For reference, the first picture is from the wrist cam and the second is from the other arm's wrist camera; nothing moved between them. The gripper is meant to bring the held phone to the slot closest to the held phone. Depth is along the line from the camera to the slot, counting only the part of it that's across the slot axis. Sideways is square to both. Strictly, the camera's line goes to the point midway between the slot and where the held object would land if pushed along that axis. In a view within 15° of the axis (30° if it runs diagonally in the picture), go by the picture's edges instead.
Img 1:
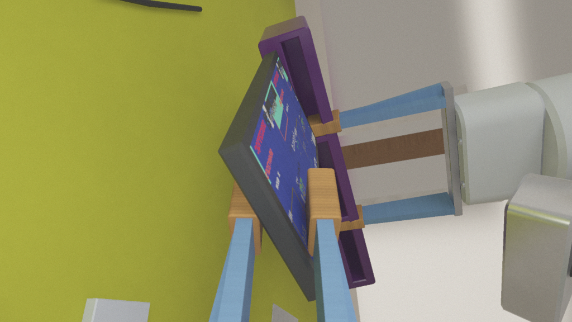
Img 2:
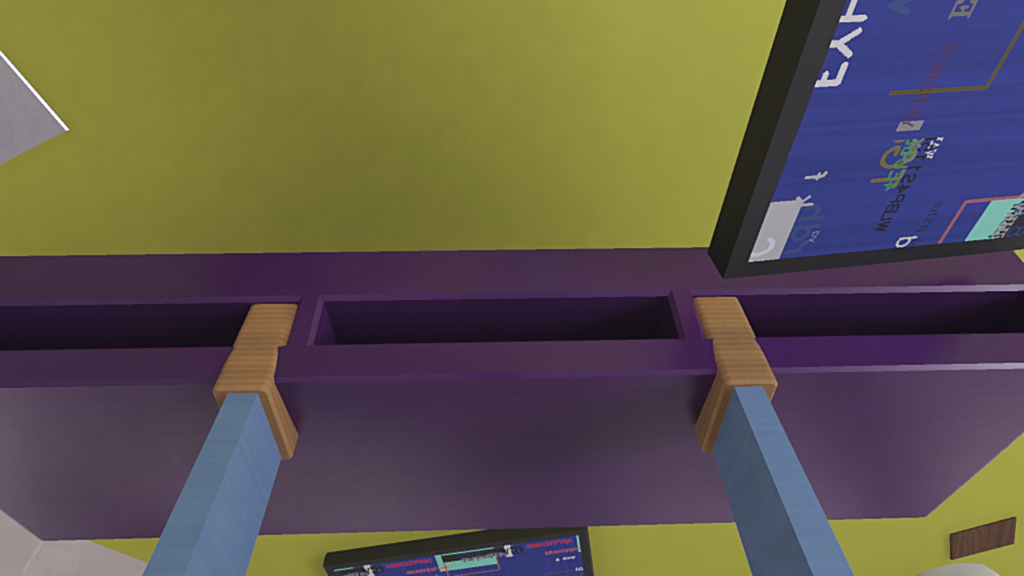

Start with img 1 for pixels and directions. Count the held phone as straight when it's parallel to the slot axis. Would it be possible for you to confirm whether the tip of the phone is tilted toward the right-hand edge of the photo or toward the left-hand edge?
It is tilted toward the right-hand edge.
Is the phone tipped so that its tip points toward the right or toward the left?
Its tip points toward the right.
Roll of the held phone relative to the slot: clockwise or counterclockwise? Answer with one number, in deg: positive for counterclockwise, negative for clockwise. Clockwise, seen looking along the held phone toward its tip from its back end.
7
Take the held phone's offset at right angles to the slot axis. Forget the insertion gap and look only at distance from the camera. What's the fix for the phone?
Move it toward the camera.
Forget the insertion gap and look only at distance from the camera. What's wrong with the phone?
Too far from the camera.
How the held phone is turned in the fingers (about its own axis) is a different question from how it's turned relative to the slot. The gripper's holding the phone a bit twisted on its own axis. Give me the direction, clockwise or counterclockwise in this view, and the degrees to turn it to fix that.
Clockwise, 25°
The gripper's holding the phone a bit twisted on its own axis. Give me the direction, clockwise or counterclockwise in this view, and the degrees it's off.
Counterclockwise, 25°
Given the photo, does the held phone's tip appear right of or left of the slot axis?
left
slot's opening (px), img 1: [304, 92]
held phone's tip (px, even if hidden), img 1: [292, 99]
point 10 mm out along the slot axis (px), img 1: [305, 97]
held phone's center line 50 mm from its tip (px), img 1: [289, 131]
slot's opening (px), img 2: [872, 310]
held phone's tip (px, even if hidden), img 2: [869, 255]
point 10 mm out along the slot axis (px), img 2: [896, 273]
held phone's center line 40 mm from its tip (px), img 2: [983, 50]
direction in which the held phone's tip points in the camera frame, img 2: [-0.02, 0.72, 0.69]
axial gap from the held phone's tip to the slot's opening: 6.8 mm
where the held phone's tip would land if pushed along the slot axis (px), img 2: [855, 280]
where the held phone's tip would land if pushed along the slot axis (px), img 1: [292, 96]
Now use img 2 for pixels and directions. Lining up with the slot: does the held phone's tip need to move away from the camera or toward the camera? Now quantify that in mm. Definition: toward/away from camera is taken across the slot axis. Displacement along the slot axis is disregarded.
toward, 6.0 mm
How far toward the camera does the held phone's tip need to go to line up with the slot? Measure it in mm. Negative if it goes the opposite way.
6.0
